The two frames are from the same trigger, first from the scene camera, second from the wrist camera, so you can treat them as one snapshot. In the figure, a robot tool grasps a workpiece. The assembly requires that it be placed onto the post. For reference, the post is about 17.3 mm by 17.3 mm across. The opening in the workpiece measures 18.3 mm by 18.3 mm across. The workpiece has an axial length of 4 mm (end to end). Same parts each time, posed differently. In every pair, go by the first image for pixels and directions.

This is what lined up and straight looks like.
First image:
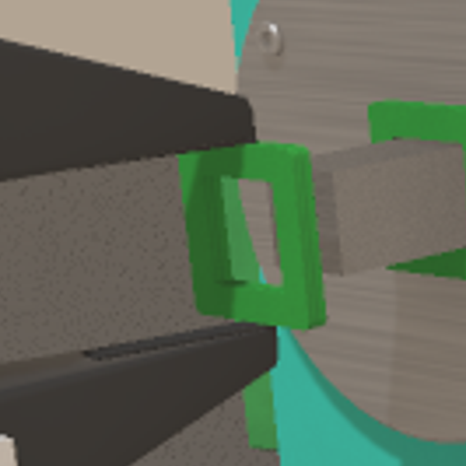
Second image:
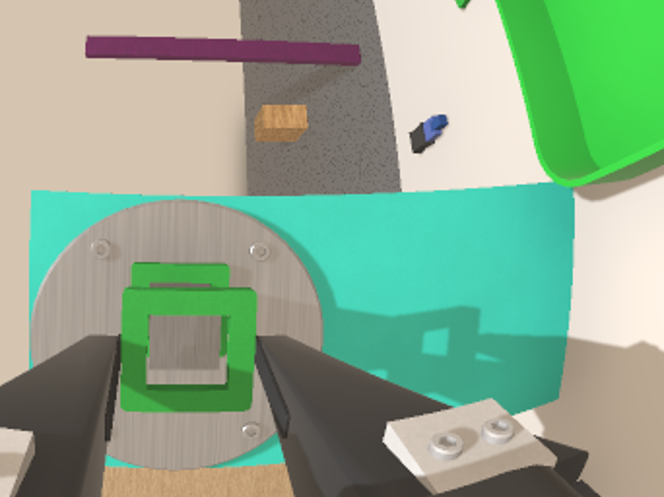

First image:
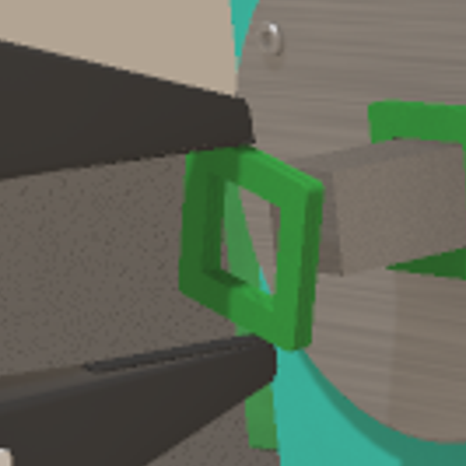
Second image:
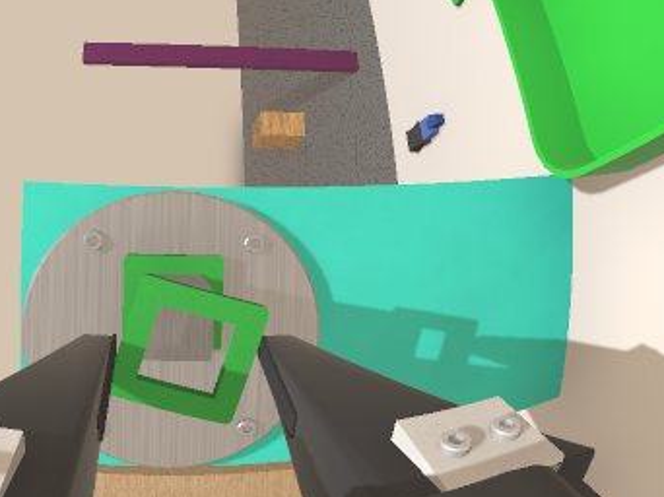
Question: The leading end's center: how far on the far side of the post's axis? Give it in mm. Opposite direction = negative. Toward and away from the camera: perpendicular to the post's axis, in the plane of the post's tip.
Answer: +3.8
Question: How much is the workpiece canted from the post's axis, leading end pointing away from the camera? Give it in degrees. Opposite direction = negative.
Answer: +1
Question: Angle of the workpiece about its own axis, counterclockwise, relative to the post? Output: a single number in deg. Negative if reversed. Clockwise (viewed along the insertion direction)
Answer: -16
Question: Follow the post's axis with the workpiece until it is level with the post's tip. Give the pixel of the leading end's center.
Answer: (291, 229)

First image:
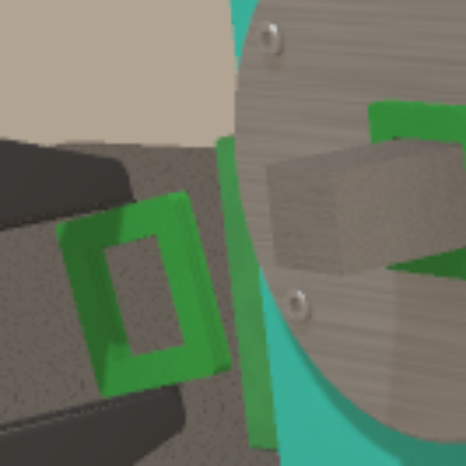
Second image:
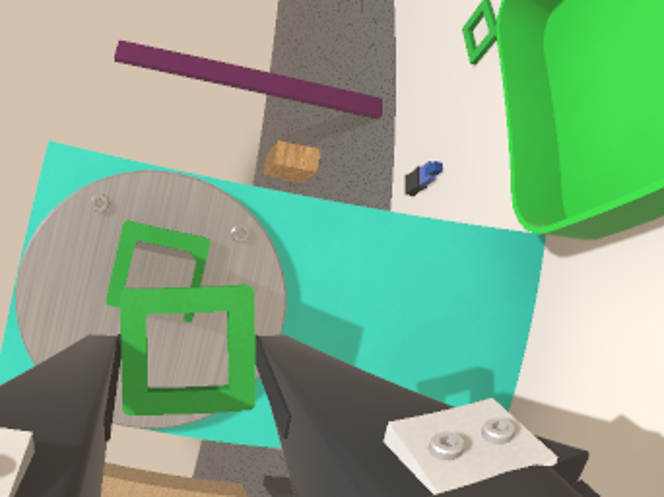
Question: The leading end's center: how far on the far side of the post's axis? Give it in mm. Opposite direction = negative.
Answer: +11.8
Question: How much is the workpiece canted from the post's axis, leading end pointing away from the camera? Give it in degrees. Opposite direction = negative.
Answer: +5
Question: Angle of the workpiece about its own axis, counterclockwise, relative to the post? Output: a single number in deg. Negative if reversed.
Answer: +13
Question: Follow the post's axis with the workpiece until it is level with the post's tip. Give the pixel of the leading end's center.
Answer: (270, 267)
